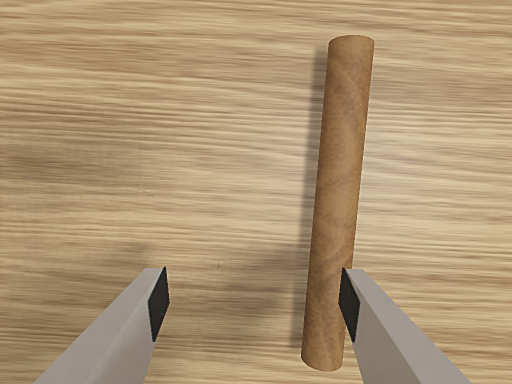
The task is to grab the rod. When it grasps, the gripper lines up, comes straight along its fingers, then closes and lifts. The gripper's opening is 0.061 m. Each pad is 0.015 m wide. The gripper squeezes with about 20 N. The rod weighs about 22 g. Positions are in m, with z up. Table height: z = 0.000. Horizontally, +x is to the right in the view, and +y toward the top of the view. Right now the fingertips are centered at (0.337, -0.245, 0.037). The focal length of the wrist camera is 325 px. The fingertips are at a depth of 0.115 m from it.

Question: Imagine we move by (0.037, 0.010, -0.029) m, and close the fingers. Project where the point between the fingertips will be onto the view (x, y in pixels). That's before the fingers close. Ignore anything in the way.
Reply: (338, 238)

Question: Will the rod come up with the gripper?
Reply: Yes

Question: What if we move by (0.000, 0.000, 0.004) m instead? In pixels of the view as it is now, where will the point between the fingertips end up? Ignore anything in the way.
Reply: (254, 289)

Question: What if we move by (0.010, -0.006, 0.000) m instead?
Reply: (281, 301)

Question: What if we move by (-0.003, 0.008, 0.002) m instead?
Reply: (246, 266)
